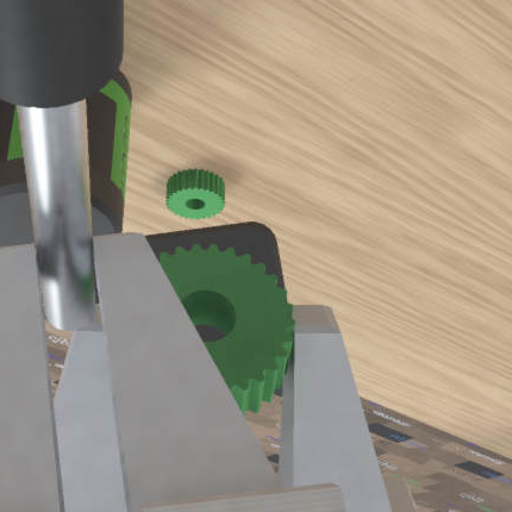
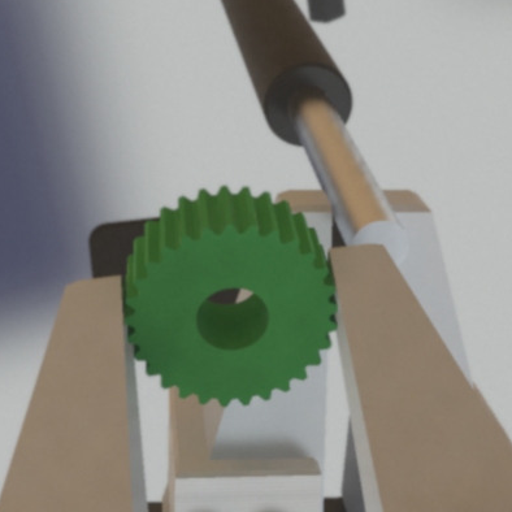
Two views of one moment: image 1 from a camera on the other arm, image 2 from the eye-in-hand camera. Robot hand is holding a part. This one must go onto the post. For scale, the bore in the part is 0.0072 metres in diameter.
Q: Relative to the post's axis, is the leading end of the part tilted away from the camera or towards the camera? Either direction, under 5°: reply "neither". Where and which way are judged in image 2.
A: neither

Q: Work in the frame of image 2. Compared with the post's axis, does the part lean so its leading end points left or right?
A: Right

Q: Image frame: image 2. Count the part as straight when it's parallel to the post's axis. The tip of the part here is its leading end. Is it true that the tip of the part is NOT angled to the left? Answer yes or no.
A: yes
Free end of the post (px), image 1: [69, 307]
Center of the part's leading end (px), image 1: [206, 315]
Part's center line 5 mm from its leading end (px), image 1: [204, 335]
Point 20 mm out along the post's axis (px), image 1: [76, 377]
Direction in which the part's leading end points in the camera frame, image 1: [-0.10, -0.63, -0.77]
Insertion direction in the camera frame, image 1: [-0.07, -0.60, -0.79]
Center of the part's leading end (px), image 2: [226, 275]
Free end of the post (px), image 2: [380, 247]
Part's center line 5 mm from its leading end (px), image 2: [230, 300]
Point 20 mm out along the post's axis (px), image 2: [431, 349]
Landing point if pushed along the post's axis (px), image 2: [226, 272]
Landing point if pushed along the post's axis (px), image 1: [206, 312]
